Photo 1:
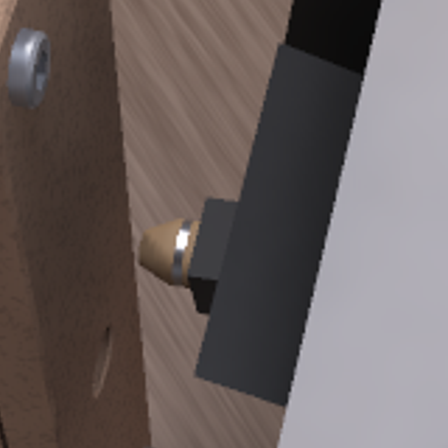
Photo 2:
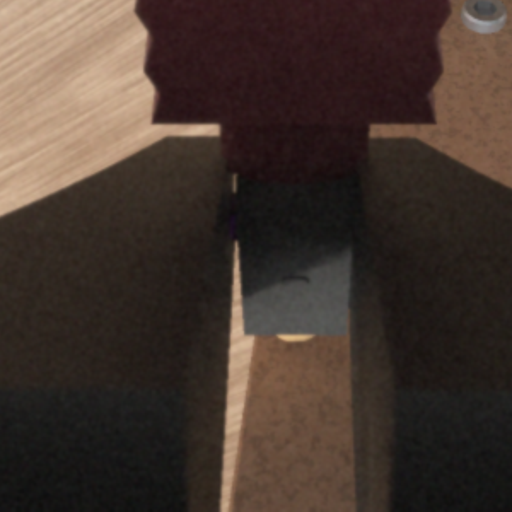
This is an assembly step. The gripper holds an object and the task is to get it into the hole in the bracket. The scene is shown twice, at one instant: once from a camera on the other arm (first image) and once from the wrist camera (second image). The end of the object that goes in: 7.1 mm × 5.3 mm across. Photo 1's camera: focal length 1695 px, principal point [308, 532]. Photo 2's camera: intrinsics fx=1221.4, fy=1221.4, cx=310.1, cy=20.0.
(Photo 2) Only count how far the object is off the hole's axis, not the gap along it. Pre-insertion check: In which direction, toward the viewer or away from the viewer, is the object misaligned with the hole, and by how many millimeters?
Toward the viewer, 7.7 mm

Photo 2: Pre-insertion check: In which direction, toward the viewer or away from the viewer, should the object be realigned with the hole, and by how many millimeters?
Away from the viewer, 7.7 mm

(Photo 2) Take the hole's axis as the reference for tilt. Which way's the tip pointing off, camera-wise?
Away from the camera.

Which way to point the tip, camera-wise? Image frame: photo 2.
Toward the camera.

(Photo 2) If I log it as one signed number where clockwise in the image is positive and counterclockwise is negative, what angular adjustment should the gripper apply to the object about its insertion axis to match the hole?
6°

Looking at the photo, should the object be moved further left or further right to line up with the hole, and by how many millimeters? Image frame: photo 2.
Further right, 9.7 mm

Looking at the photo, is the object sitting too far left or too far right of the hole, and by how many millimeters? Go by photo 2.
Too far left, 9.7 mm

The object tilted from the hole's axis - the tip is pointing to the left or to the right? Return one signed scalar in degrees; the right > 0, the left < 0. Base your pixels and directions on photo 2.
0
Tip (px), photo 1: [143, 247]
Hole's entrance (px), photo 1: [103, 361]
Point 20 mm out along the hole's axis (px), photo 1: [289, 398]
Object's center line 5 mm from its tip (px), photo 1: [190, 254]
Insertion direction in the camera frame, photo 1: [-0.98, -0.20, 0.05]
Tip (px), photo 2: [295, 327]
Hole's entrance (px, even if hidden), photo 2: [399, 282]
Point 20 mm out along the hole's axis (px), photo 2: [414, 148]
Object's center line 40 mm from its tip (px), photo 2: [294, 51]
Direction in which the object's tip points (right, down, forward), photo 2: [-0.01, 0.67, 0.74]
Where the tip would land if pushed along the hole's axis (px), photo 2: [295, 341]
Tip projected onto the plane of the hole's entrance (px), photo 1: [121, 243]

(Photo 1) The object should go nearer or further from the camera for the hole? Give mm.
Further, 1.9 mm.

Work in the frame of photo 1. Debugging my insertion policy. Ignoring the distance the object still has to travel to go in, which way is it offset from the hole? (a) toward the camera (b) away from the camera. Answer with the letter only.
a
